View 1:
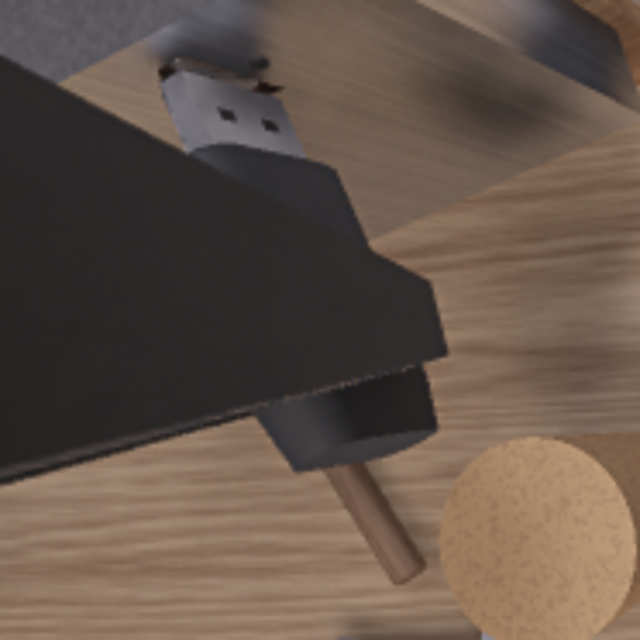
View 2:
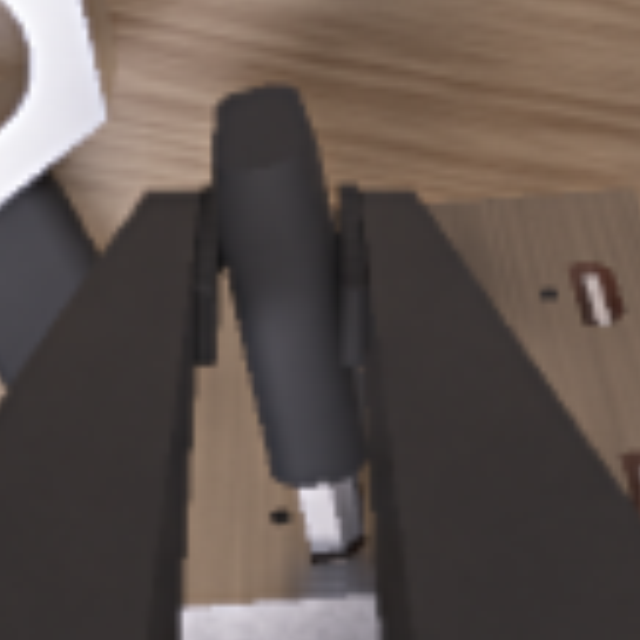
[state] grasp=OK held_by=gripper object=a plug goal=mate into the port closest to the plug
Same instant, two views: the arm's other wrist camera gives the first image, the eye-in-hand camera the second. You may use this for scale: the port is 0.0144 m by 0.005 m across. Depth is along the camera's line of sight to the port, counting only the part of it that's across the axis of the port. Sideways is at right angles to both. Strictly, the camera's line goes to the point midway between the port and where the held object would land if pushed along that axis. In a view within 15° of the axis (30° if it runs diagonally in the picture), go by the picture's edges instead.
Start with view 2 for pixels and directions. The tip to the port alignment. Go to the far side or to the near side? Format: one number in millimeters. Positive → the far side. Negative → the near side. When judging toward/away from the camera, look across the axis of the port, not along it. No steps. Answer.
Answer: 0.8

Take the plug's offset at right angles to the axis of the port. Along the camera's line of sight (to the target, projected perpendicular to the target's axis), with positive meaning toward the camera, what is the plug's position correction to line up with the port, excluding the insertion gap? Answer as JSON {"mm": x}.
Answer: {"mm": -0.8}

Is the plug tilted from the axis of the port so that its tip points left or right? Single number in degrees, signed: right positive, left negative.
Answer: 6

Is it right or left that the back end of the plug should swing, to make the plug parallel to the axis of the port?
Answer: right

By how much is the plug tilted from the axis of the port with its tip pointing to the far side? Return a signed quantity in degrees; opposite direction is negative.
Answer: -1

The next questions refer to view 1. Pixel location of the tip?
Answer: [215, 94]

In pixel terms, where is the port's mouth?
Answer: [217, 83]

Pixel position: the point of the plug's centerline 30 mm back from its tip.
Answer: [332, 362]

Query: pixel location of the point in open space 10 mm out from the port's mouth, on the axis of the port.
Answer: [246, 174]

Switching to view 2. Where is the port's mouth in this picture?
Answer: [337, 515]

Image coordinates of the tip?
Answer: [336, 507]

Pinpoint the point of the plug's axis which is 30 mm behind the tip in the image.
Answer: [277, 224]

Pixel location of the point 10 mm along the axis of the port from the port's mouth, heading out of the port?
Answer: [330, 425]

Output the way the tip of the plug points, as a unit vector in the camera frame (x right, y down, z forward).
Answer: [0.18, 0.89, 0.41]

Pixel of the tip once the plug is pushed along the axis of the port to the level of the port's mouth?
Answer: [337, 520]

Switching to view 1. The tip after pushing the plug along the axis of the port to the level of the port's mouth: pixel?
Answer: [211, 81]
